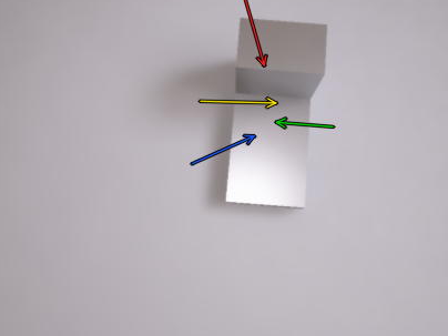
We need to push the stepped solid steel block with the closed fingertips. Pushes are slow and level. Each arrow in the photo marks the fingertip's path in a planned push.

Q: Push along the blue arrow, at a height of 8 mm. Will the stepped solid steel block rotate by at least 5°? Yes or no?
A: Yes
